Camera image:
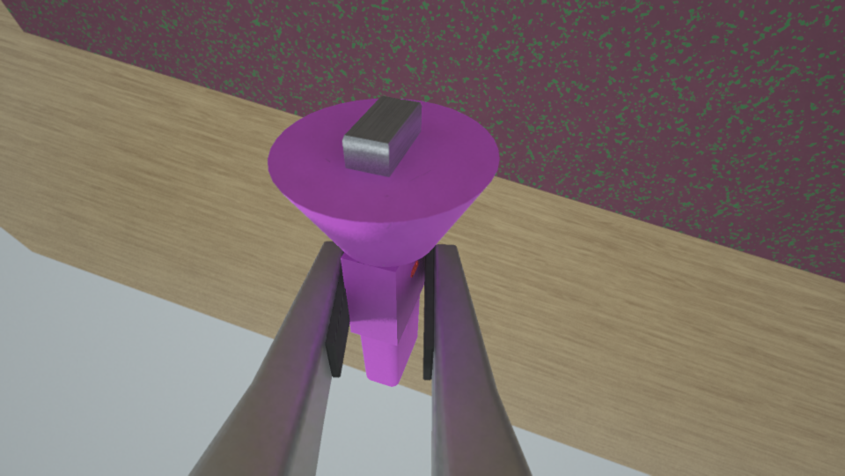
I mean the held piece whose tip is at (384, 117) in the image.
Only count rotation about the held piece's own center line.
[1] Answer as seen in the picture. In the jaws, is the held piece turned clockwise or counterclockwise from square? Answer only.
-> clockwise

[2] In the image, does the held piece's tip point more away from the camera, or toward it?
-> toward

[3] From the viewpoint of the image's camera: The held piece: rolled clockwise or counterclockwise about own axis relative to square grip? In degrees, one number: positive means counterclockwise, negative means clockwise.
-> -17

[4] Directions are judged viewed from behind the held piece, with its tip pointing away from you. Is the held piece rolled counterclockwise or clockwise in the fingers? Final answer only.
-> counterclockwise

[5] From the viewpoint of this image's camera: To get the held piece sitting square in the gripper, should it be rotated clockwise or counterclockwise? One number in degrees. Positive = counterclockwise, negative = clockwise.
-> 17
